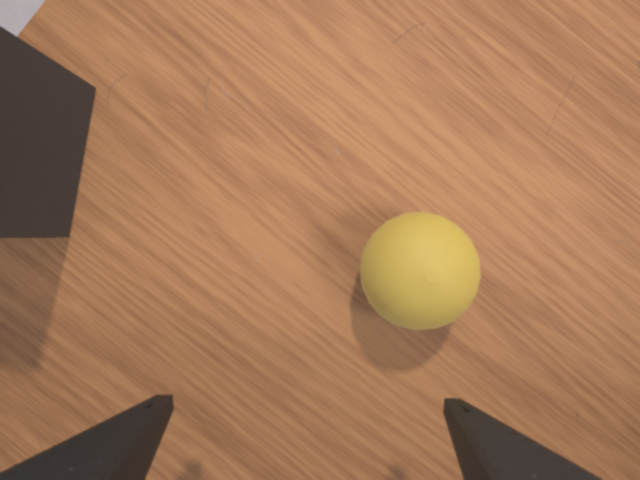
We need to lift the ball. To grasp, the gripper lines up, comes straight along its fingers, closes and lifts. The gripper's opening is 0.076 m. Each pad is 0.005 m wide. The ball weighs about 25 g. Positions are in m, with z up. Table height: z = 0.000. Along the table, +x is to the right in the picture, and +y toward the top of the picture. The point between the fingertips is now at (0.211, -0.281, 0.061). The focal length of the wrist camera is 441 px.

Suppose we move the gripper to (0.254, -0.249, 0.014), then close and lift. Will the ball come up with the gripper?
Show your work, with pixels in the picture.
Open fingertips: (324, 274) and (521, 275)
Their height above the table: 0.014 m
Way in: clear.
The fingers overlap it by 0.029 m from their tips.
Width at the pads: 0.042 m
Once gripped, the pads press on it head-on.
Weight: about 25 g
Center of mass: (418, 270)
The pads can hold that.
Answer: Yes.
